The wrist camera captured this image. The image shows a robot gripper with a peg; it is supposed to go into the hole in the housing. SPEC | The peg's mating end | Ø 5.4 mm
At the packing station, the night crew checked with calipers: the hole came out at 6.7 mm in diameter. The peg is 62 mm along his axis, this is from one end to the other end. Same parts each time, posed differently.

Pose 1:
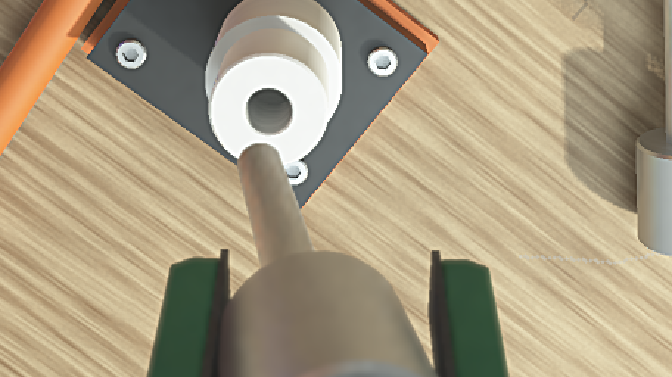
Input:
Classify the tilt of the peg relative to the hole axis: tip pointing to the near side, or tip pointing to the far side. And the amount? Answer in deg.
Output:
4° to the far side
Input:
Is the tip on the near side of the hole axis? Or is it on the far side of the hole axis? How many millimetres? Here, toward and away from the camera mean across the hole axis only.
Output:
1.5 mm to the near side
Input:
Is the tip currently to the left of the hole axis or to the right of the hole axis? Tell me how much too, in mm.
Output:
0.1 mm right
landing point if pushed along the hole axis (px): [270, 101]

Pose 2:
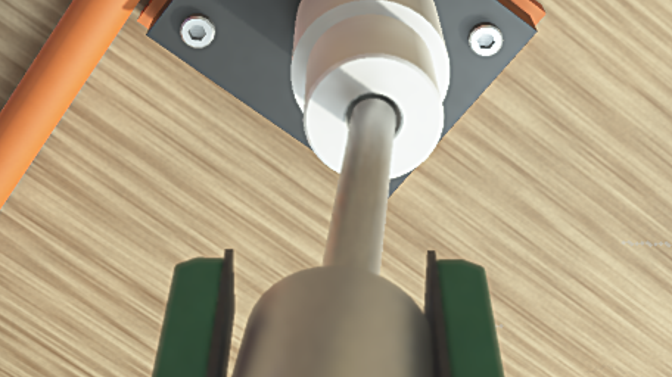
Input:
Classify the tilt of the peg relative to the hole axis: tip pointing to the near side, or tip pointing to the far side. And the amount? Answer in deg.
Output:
1° to the far side
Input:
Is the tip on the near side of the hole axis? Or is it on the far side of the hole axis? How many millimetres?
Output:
0.3 mm to the near side
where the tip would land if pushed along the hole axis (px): [373, 117]

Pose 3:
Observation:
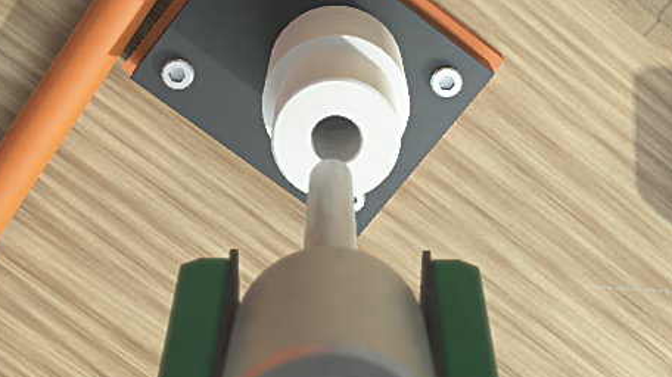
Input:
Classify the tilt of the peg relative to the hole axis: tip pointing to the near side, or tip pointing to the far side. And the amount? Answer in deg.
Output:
6° to the far side
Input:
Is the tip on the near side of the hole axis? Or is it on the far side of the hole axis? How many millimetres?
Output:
1.1 mm to the far side
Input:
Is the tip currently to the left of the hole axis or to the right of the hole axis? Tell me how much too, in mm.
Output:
0.6 mm left
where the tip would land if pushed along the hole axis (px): [331, 148]

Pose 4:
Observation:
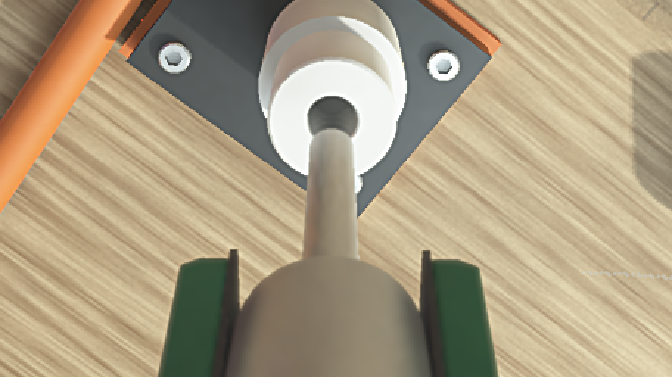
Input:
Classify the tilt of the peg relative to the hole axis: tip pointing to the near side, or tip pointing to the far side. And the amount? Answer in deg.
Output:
0°
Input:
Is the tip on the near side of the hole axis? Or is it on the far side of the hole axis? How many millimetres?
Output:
0.0 mm
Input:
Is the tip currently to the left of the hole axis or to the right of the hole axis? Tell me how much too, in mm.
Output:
0.0 mm
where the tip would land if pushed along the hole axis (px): [331, 120]

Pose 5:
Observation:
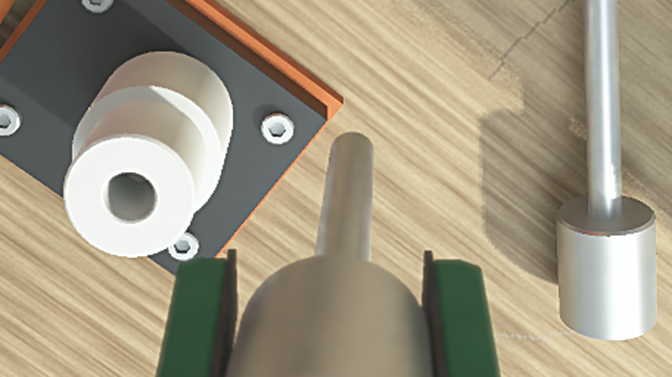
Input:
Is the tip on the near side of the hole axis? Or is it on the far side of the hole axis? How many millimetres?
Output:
14.6 mm to the near side
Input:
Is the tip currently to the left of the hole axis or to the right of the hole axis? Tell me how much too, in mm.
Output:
25.6 mm right
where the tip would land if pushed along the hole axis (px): [351, 133]

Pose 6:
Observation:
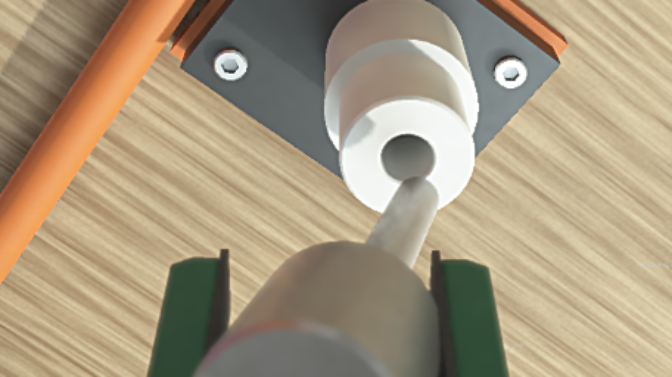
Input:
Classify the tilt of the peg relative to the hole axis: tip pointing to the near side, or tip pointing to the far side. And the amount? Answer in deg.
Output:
17° to the far side
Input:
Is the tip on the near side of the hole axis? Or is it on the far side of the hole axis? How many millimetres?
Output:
2.6 mm to the far side
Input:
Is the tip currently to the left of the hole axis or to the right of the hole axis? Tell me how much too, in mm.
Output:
0.6 mm right
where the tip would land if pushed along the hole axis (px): [414, 176]

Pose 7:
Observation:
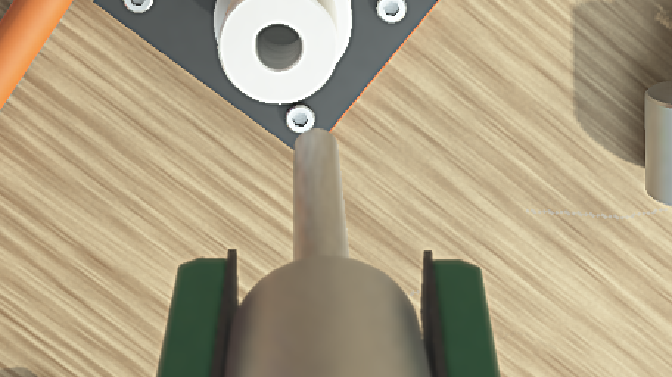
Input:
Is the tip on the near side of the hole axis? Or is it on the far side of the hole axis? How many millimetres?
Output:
5.5 mm to the far side
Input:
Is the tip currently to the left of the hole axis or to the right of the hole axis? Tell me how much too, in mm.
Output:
6.4 mm right
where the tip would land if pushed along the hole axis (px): [319, 89]

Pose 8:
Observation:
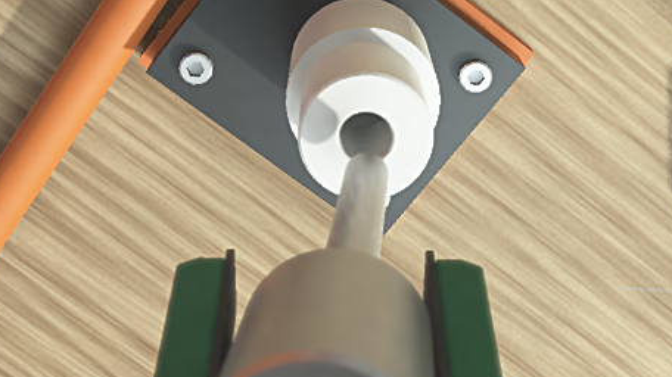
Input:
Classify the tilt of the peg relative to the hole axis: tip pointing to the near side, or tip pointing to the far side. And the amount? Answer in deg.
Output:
5° to the far side
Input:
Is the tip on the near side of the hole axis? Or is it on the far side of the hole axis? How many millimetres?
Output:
3.0 mm to the far side
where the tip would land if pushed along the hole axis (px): [365, 160]
